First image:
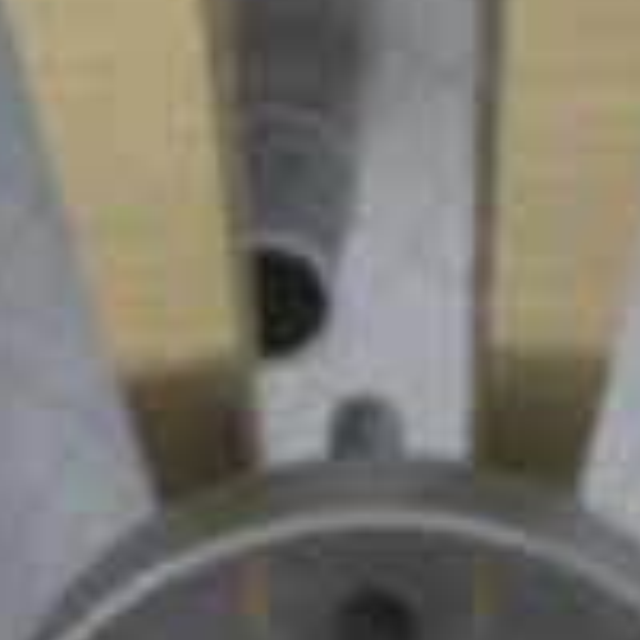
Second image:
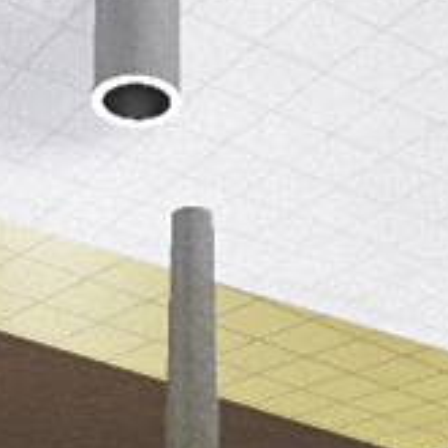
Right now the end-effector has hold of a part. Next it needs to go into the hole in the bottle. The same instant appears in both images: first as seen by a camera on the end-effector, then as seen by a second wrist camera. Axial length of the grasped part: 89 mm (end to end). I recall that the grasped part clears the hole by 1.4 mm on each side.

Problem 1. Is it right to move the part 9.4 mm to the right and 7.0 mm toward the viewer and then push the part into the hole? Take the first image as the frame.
No. That move goes the wrong way. Shift the part 9.4 mm to the left and 7.0 mm toward the viewer. Then push it straight in.
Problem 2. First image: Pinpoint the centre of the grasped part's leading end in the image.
(365, 429)
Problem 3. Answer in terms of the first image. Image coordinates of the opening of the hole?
(269, 303)
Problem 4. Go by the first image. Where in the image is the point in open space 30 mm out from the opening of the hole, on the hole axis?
(261, 402)
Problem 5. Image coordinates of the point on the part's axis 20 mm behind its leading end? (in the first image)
(367, 505)
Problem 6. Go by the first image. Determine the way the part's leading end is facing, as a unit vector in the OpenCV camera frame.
[-0.01, -0.38, 0.92]
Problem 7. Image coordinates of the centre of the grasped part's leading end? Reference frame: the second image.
(192, 215)
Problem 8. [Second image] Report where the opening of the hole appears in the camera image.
(136, 102)
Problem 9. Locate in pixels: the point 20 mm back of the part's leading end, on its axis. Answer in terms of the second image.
(192, 330)
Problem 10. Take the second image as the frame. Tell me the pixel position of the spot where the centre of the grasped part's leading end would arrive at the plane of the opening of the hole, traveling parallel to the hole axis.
(192, 127)
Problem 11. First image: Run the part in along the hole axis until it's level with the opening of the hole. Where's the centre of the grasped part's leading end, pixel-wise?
(364, 375)
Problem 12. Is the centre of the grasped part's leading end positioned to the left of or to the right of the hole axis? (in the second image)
right
